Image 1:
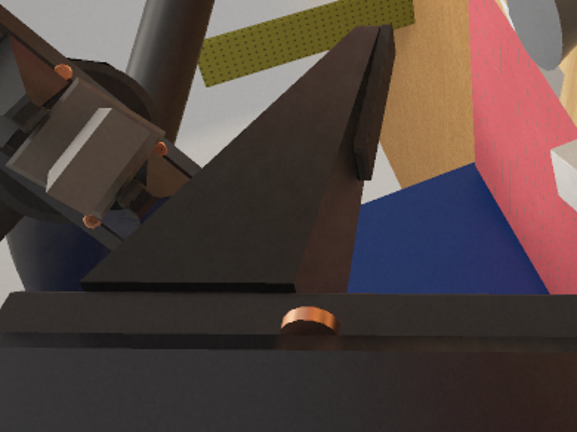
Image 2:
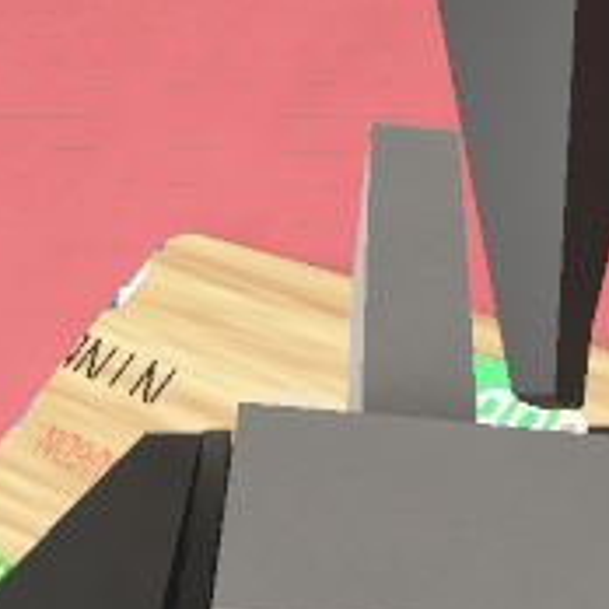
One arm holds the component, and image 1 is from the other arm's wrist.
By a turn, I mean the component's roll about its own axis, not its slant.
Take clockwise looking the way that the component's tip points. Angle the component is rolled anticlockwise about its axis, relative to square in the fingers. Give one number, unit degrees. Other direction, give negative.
-7
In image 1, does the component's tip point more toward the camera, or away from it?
Toward
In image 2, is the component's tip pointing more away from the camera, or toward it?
Away
